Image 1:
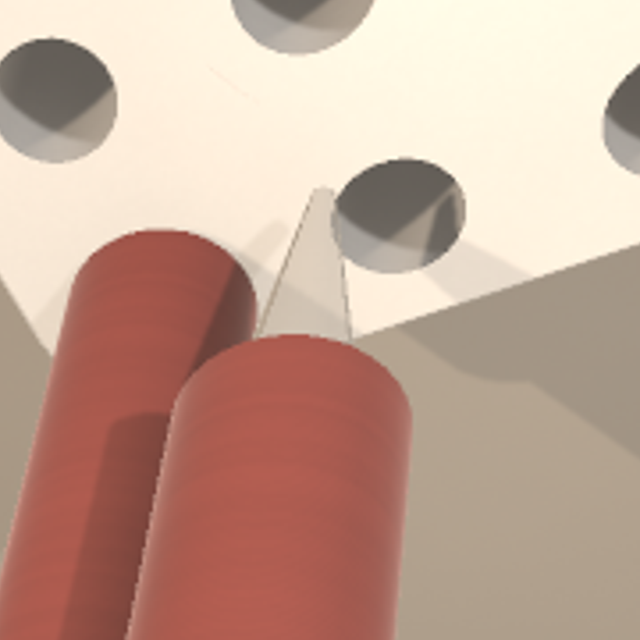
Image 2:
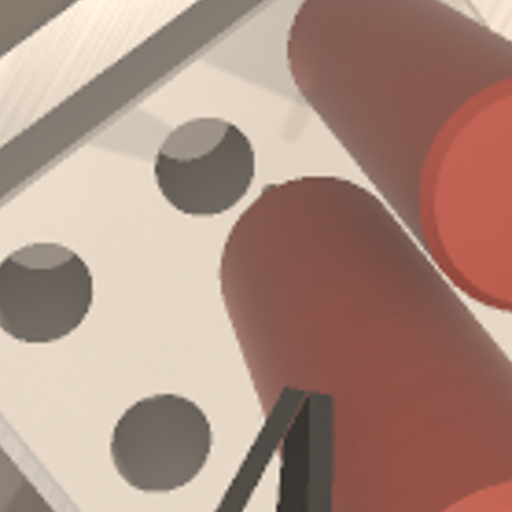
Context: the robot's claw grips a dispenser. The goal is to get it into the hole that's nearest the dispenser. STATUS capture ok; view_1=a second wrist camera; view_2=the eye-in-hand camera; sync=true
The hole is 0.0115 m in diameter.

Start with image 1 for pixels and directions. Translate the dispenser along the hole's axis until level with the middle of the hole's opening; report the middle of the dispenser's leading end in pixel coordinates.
(325,176)
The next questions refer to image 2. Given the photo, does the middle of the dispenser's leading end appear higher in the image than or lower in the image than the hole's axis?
lower
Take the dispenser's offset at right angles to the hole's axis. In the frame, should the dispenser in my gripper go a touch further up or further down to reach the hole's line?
up
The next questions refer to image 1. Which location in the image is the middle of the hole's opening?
(397,218)
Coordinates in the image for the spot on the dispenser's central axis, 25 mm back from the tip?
(295,390)
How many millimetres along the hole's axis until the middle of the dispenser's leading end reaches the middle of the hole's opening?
3.0 mm
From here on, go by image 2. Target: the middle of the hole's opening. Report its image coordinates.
(205,166)
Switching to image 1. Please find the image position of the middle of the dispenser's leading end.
(323,197)
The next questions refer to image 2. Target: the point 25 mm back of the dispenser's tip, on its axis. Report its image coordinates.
(305,254)
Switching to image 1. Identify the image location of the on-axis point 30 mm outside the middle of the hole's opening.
(377,452)
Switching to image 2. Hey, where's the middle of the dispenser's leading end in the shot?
(270,192)
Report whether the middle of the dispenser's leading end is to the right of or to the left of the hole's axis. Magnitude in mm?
7.2 mm right
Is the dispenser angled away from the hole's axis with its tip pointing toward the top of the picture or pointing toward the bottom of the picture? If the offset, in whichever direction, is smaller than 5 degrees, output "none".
none
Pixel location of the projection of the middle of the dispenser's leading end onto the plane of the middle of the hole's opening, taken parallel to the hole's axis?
(267,186)
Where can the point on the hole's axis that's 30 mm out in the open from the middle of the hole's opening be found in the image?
(233,236)
